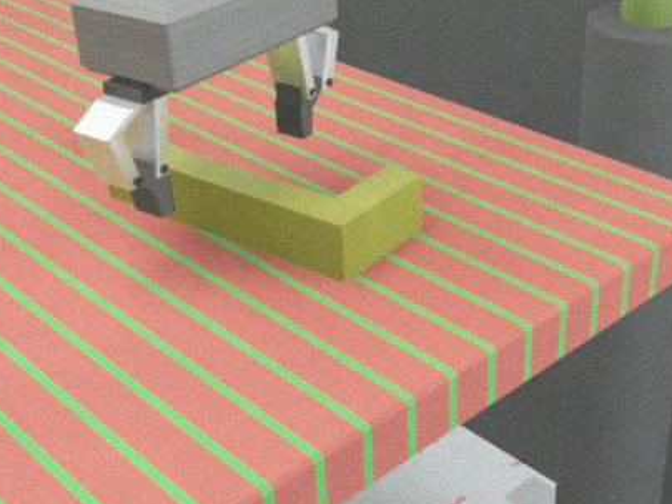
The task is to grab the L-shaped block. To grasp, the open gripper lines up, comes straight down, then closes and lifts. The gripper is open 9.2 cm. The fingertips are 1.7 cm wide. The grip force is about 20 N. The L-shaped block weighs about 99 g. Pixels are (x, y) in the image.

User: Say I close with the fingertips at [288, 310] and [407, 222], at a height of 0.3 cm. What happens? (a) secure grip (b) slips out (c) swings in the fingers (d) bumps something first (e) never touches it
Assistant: d
